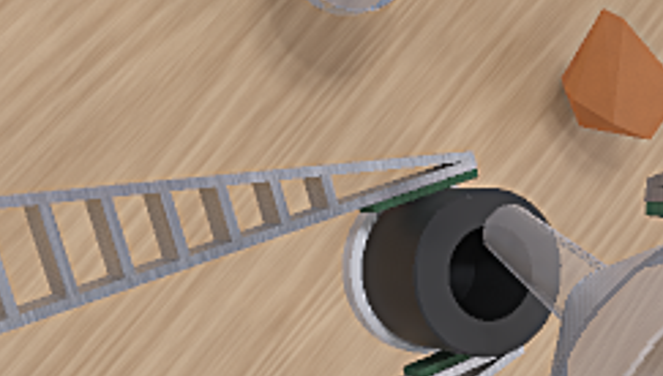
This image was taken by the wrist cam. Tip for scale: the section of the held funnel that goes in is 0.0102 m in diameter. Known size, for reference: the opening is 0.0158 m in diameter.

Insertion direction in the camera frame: [-0.49, -0.04, 0.87]
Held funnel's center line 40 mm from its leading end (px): (644, 344)

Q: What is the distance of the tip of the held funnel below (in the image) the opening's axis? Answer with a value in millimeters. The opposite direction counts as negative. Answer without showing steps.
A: -7

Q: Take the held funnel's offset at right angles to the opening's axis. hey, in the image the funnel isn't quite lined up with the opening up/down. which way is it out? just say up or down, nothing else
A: up
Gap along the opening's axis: 13 mm
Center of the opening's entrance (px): (490, 273)
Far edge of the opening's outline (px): (531, 275)

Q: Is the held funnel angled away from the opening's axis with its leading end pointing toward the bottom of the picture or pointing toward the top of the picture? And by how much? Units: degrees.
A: Up, 20°

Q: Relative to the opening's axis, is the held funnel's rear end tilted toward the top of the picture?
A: No

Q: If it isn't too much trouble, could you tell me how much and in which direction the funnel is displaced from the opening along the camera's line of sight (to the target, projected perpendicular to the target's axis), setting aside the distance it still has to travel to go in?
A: 5 mm toward the camera

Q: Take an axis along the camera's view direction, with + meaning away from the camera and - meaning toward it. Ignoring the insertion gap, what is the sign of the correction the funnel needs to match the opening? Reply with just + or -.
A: +
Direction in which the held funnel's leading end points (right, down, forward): [-0.41, -0.38, 0.83]
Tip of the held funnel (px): (507, 229)

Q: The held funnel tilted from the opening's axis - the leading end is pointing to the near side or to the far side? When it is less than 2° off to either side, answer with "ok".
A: ok
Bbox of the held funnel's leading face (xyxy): [482, 204, 530, 253]
